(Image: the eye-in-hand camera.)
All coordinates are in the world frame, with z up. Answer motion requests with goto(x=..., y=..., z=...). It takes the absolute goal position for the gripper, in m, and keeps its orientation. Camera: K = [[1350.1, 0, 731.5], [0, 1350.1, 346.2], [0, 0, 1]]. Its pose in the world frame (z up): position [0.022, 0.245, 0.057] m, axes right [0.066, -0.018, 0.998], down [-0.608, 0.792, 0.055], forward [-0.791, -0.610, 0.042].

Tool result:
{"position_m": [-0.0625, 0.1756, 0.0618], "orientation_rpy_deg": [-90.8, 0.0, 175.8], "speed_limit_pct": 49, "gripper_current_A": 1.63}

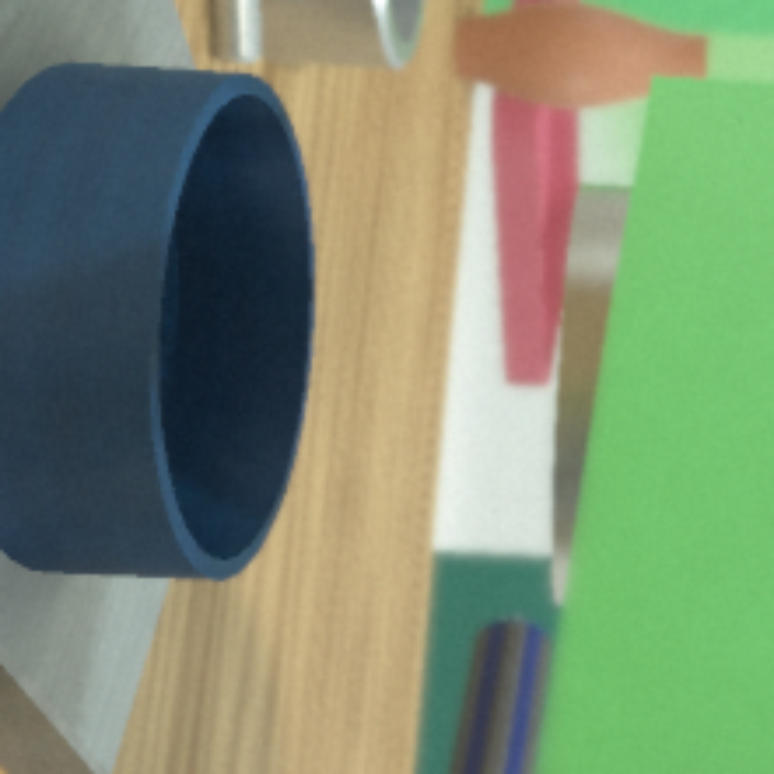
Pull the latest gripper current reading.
1.63 A

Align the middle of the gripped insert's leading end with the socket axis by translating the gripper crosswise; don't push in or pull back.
goto(x=-0.0627, y=0.1710, z=0.0618)

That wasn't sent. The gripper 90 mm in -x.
goto(x=-0.1525, y=0.1756, z=0.0618)
